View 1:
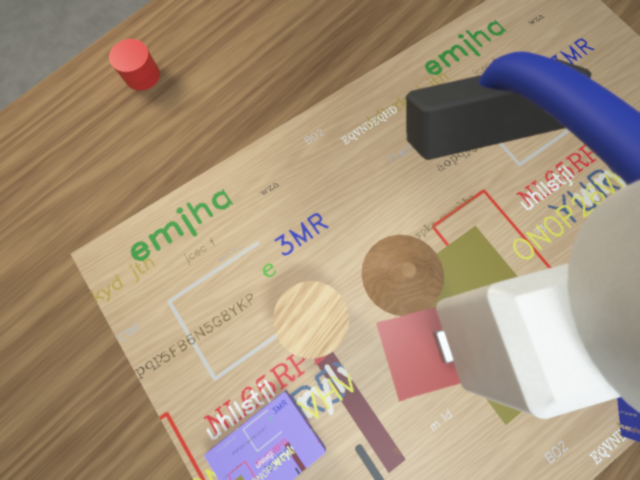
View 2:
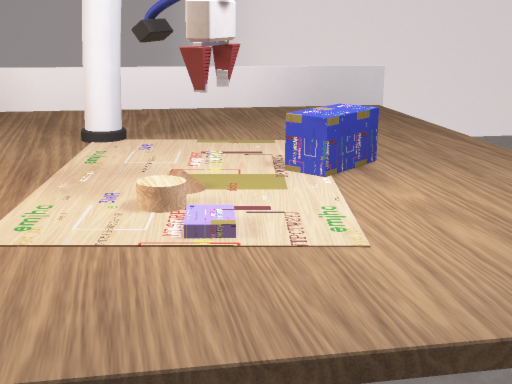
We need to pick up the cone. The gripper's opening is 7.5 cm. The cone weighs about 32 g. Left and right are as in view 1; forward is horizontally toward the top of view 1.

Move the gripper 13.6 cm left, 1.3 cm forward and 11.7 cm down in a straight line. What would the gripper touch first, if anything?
The cylinder
